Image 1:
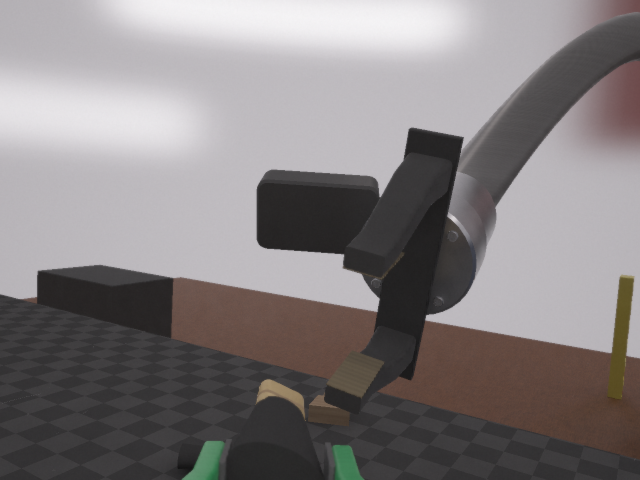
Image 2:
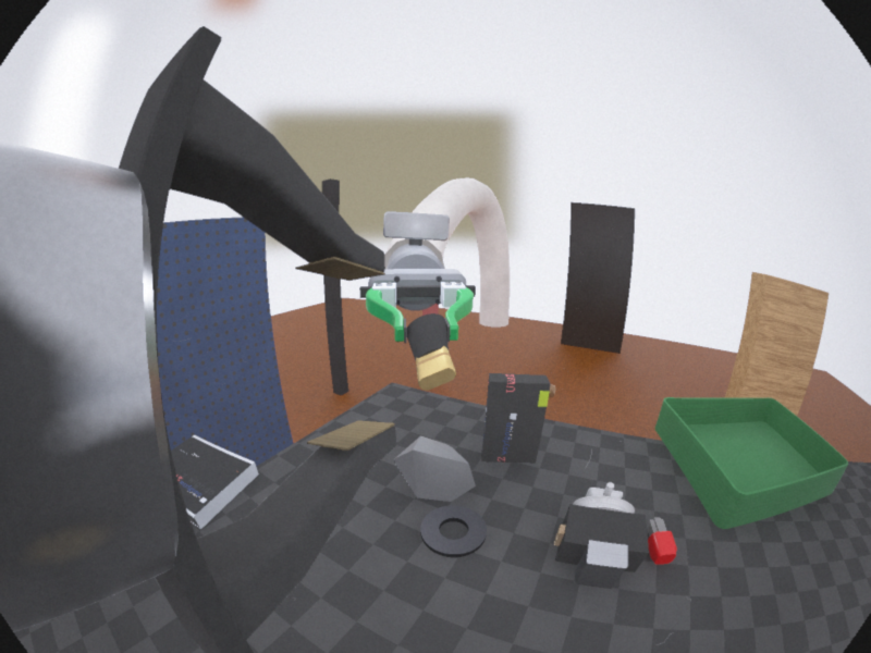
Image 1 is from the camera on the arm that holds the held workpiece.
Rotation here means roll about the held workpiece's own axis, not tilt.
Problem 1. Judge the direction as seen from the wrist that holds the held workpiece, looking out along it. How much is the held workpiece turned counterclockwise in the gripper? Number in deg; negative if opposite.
-24

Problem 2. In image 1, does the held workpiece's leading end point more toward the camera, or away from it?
Away
